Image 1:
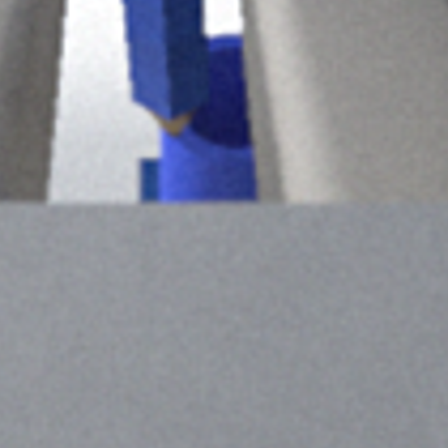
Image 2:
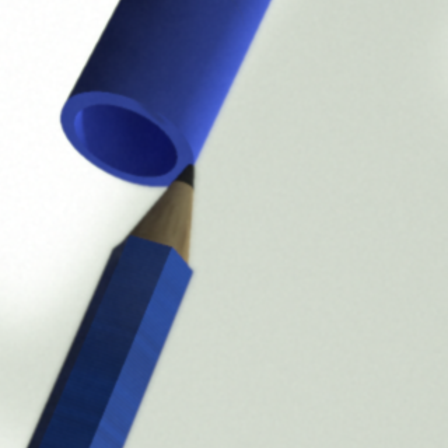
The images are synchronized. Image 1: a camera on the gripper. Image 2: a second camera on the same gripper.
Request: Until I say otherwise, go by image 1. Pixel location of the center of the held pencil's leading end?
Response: (174, 135)
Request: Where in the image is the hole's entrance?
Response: (234, 97)
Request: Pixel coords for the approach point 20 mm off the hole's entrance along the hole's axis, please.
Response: (242, 5)
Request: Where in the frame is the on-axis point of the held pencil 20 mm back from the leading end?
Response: (167, 44)
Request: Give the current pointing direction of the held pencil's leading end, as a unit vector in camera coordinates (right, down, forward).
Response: [0.04, 0.59, 0.81]
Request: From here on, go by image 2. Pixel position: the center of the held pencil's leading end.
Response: (191, 166)
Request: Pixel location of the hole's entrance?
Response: (125, 142)
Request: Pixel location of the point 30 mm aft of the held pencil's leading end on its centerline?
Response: (91, 406)
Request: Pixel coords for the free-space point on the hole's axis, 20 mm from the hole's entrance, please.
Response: (53, 286)
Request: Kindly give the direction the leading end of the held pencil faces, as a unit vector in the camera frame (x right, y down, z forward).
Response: [0.39, -0.87, 0.31]
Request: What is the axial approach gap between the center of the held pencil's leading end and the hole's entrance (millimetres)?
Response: 1.5 mm
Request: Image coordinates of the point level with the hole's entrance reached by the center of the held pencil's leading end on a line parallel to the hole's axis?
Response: (196, 155)
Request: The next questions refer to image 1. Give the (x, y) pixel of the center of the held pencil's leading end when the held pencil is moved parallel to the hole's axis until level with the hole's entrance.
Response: (173, 141)
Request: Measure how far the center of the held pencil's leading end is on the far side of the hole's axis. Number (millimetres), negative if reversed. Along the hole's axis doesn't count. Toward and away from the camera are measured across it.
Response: -5.8
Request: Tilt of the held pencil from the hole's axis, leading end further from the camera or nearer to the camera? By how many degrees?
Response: 0.0 degrees
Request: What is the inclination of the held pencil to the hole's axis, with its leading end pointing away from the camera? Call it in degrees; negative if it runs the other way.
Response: 0.0
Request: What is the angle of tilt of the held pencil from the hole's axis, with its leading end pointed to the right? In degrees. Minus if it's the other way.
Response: 2.3
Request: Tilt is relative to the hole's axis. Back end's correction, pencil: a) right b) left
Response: a
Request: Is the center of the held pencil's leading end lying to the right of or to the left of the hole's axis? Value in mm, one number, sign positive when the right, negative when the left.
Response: -6.4
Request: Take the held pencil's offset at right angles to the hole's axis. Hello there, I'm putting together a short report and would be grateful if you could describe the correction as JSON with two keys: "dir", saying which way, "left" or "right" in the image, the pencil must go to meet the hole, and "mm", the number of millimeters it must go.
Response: {"dir": "right", "mm": 6.4}
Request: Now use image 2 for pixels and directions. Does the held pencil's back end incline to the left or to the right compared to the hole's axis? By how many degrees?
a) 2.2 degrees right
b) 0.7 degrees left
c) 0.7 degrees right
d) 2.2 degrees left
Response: a
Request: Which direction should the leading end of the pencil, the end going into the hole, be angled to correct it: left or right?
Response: right
